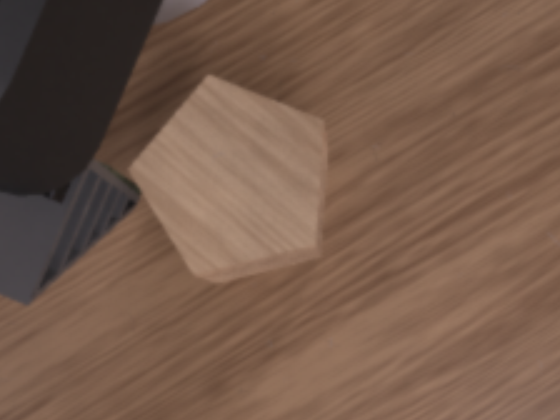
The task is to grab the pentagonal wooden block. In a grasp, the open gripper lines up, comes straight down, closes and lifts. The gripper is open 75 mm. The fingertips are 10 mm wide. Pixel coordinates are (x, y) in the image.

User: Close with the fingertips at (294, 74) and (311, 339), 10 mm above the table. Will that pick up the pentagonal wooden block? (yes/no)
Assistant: yes
